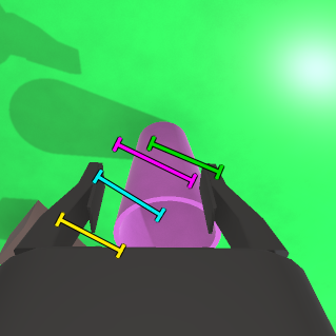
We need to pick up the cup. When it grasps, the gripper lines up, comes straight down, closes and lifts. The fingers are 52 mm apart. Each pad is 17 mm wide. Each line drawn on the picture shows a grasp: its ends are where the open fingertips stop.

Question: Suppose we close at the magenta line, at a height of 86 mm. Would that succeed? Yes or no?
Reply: No
